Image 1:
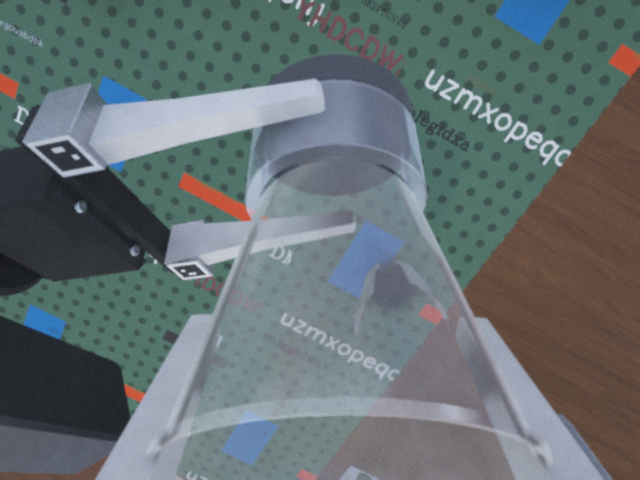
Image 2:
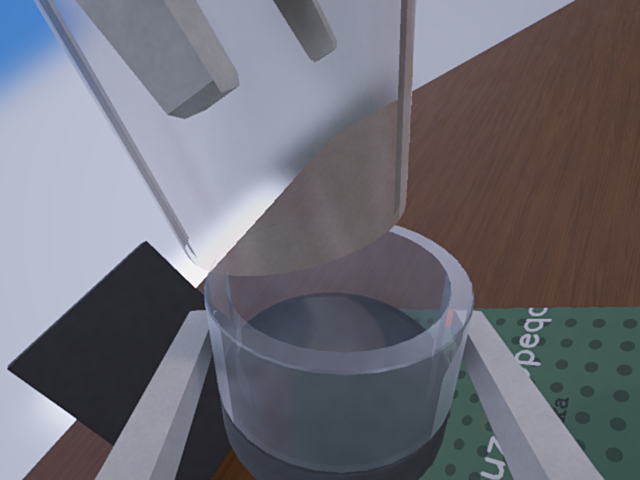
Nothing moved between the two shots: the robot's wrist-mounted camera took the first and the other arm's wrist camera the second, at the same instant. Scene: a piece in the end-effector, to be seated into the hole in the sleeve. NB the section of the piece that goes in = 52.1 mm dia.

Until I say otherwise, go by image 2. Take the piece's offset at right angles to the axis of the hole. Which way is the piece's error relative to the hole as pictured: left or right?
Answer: Left
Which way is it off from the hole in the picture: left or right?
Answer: Left
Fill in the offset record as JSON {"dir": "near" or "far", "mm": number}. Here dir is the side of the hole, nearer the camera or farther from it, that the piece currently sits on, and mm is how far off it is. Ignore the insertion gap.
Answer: {"dir": "far", "mm": 2.1}
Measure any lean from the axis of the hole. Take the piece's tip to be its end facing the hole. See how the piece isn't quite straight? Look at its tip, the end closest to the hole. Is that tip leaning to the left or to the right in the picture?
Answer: Right
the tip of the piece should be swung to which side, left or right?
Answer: left
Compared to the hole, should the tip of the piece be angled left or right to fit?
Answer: Left.
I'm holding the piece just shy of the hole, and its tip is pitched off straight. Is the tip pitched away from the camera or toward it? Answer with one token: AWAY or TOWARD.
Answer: TOWARD
